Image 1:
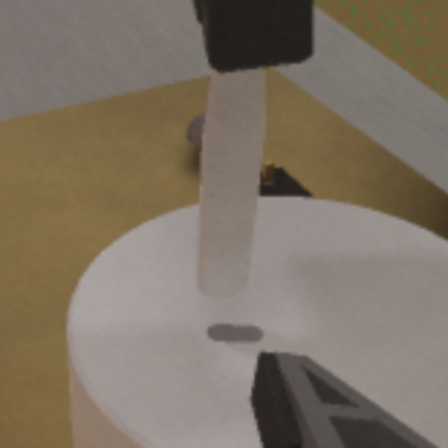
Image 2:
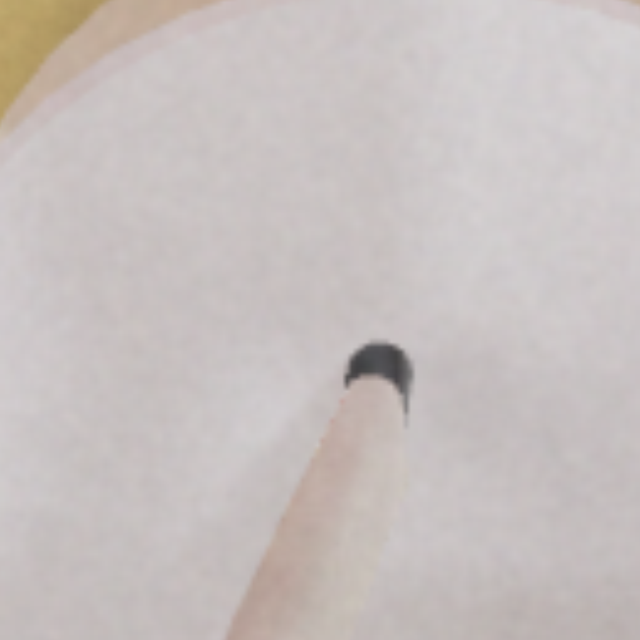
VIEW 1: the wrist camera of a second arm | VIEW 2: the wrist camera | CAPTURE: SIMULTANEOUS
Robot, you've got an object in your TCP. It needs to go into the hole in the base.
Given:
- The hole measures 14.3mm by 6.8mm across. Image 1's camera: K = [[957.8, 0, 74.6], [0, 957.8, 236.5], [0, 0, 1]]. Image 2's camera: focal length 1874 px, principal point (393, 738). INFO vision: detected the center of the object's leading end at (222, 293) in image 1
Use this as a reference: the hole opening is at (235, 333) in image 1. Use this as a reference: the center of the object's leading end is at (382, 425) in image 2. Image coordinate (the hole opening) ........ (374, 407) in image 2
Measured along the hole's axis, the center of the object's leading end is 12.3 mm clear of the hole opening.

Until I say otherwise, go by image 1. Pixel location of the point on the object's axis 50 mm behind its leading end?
(233, 131)
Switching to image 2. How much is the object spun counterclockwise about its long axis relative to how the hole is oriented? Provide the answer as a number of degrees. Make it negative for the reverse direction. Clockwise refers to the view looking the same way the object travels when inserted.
13
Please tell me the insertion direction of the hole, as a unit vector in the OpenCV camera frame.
[0.01, -0.56, 0.83]
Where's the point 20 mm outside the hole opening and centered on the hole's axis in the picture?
(370, 497)
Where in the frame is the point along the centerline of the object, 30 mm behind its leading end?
(321, 567)
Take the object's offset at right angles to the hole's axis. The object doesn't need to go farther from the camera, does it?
Yes, it does.
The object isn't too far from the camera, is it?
No, it isn't.
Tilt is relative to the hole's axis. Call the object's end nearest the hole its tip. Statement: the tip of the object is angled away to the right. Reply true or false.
true
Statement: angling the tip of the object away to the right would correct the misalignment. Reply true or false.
false
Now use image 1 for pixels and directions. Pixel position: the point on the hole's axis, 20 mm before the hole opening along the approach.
(240, 269)
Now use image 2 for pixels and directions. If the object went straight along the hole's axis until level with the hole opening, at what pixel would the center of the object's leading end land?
(384, 373)
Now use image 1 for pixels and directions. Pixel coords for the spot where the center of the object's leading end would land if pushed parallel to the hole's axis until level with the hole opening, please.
(219, 331)
